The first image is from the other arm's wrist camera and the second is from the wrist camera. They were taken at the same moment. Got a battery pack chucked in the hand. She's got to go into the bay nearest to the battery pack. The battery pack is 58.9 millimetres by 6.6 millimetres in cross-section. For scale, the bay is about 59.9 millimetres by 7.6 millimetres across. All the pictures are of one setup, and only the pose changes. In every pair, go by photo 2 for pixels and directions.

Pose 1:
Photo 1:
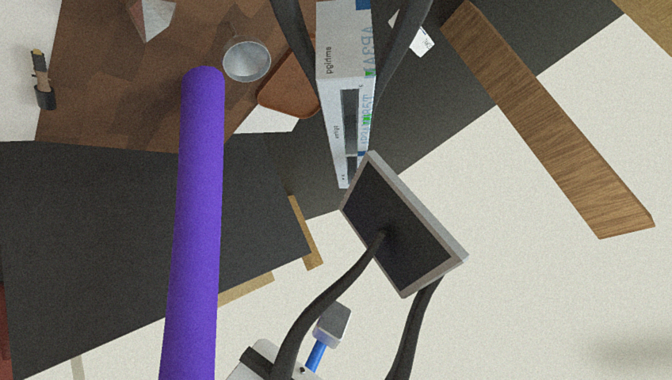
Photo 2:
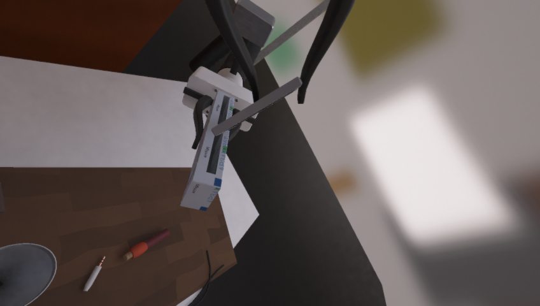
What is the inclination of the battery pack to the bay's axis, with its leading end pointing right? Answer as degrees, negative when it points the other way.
-29.6

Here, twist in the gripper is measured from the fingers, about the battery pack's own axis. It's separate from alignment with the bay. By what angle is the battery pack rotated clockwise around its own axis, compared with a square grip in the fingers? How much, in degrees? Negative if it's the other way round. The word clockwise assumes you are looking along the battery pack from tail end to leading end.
5.5

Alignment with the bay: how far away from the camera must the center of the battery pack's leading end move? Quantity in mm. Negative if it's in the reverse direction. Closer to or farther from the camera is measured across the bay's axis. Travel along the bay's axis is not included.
-14.3
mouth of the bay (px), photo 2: (216, 147)
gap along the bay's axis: 11.9 mm

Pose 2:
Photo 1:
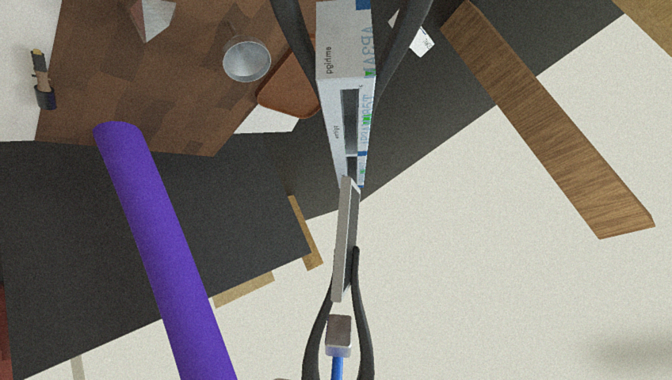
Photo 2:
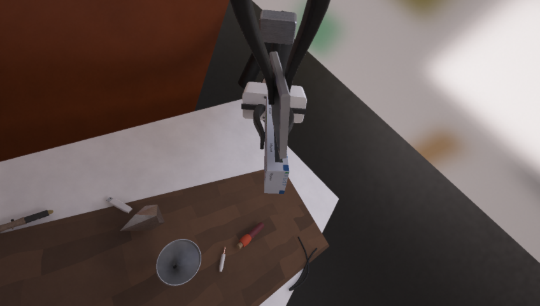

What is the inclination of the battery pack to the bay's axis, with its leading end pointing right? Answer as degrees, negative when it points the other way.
5.3

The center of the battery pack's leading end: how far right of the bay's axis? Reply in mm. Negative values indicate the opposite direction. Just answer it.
0.1

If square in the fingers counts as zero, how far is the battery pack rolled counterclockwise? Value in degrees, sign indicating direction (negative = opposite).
6.8

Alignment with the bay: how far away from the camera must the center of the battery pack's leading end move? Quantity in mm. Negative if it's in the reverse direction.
0.4
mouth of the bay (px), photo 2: (277, 142)
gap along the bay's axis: 8.3 mm
